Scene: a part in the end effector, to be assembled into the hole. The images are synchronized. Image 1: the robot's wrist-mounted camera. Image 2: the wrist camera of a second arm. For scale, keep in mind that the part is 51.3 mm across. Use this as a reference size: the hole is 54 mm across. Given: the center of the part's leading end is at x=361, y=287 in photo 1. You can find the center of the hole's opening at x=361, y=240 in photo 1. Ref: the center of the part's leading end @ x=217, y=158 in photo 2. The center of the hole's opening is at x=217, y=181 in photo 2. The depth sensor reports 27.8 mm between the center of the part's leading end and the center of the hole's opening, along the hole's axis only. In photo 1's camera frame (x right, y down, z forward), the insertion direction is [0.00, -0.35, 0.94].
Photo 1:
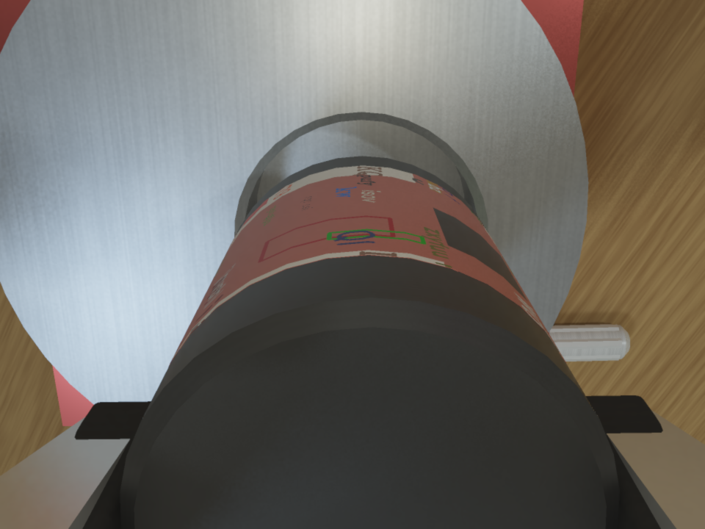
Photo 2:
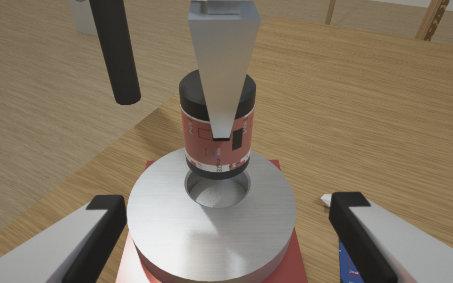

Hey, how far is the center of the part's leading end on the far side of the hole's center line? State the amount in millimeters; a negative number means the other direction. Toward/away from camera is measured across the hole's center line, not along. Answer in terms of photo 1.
0.2
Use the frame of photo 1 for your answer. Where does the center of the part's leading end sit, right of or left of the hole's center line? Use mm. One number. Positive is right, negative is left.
0.0
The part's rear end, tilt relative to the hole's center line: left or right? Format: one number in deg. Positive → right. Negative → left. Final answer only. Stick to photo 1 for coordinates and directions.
0
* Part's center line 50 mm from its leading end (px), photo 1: x=366, y=436
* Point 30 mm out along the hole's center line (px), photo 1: x=362, y=290
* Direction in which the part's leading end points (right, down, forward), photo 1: [0.00, -0.35, 0.94]
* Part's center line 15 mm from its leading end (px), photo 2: x=217, y=144
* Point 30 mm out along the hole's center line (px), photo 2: x=217, y=156
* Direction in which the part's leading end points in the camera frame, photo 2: [-0.01, 0.77, 0.64]
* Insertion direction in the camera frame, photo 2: [-0.01, 0.77, 0.64]
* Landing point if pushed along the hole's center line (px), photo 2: x=217, y=181
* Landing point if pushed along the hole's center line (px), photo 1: x=361, y=241
